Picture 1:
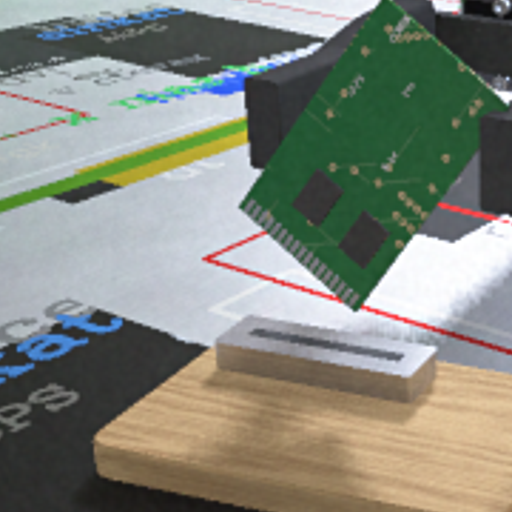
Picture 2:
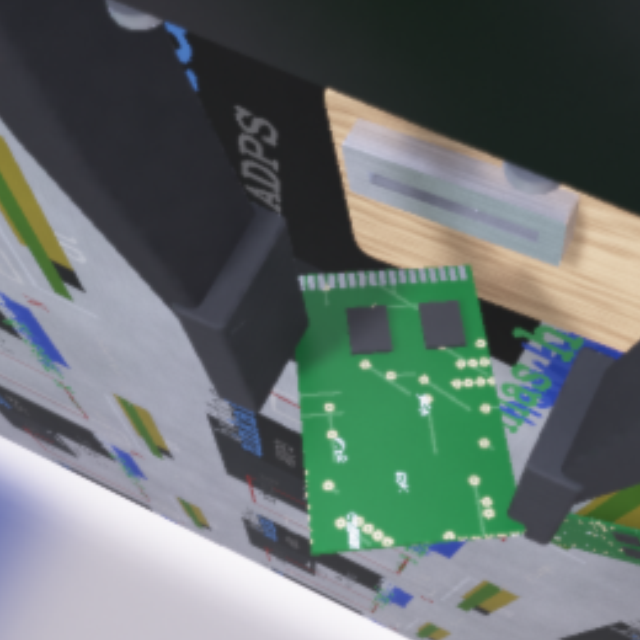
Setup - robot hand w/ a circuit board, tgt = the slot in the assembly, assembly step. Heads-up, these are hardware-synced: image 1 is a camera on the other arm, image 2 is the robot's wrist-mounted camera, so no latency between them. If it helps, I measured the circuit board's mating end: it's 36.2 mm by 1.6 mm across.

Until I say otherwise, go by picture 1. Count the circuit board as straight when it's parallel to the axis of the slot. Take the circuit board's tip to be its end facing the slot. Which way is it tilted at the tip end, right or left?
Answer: left

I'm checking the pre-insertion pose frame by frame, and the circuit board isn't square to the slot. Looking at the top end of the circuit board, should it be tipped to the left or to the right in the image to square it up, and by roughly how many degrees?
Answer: To the left, about 33°

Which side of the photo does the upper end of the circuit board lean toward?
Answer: The right.

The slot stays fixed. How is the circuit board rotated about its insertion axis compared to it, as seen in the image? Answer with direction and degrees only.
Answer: clockwise 5 degrees

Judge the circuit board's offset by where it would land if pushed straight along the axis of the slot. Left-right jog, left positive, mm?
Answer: -5 mm

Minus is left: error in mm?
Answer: -5 mm

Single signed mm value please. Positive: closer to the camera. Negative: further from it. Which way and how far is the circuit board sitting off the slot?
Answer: -4

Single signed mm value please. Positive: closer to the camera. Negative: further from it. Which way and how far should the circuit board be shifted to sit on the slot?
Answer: 4

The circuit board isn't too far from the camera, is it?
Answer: Yes, it is.
